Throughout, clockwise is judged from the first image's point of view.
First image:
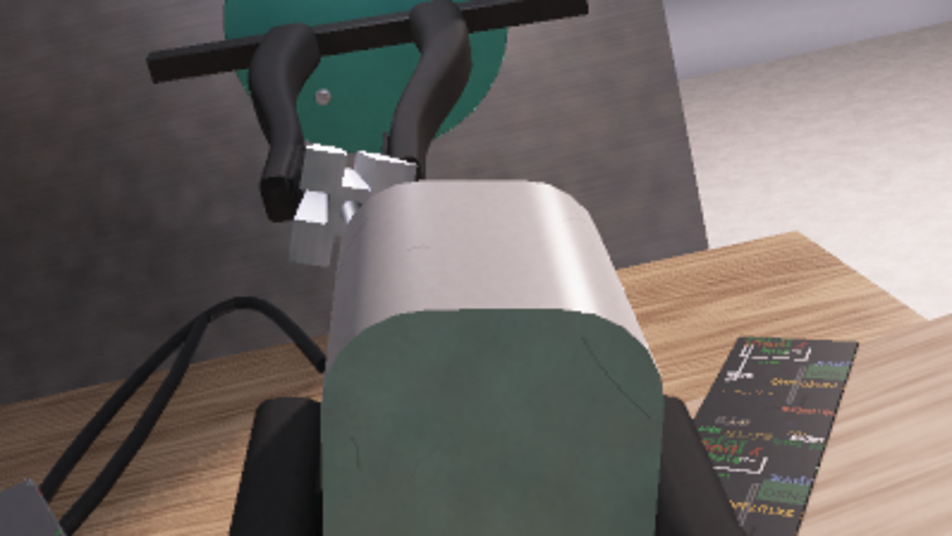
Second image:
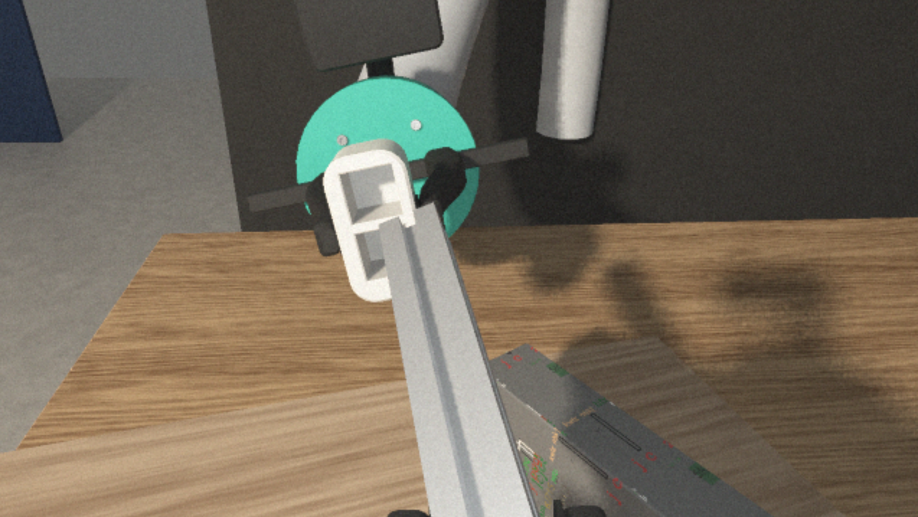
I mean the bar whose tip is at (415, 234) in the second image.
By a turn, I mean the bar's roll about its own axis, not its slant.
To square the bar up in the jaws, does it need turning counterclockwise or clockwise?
counterclockwise
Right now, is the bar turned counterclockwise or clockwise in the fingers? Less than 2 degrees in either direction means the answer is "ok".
clockwise
